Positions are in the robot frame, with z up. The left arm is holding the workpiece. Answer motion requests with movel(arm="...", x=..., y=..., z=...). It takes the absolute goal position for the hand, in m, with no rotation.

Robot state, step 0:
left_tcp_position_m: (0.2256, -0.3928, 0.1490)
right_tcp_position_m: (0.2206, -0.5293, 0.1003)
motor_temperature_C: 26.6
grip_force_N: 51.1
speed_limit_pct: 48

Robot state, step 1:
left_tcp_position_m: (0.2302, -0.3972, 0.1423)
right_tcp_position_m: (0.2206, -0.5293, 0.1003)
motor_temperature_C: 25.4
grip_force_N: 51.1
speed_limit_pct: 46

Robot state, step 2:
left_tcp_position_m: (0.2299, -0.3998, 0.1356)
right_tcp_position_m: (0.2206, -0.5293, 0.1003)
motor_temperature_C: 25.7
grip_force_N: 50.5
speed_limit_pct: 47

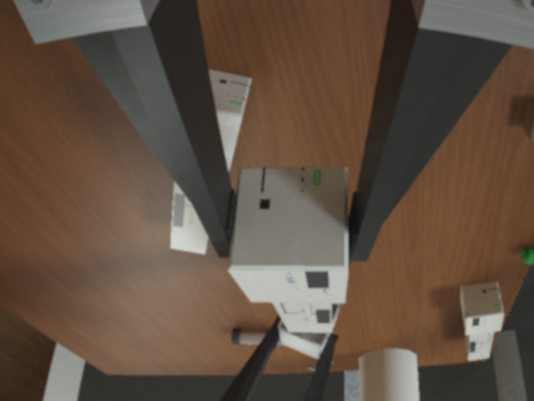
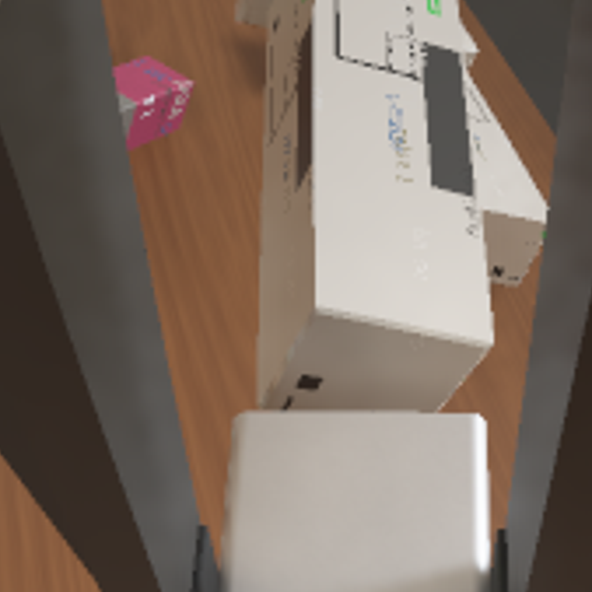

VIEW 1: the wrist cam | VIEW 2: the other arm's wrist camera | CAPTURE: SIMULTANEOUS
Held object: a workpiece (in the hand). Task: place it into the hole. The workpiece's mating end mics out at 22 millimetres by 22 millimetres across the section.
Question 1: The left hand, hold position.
movel(arm="left", x=0.2299, y=-0.3998, z=0.1356)
